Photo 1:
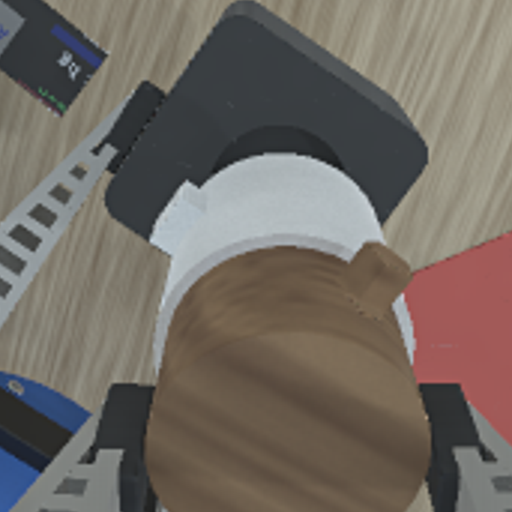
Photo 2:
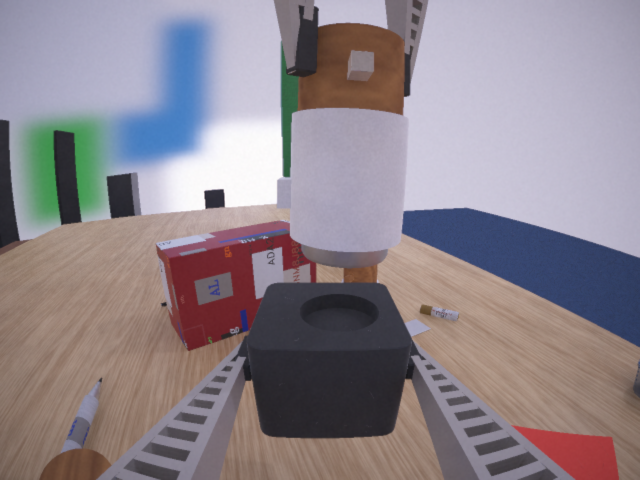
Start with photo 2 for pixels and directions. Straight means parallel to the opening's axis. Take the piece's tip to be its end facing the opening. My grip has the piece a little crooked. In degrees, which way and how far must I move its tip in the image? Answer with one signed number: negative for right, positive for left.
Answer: -2°
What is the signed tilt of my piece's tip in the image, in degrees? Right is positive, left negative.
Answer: -2°
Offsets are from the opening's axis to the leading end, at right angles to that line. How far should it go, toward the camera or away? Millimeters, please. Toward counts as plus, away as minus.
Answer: -1.5 mm
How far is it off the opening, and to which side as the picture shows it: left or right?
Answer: 1.3 mm to the right
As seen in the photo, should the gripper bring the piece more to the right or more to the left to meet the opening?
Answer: It should bring it more to the left.
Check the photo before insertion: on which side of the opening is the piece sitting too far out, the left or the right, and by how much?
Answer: The right, 1.3 mm
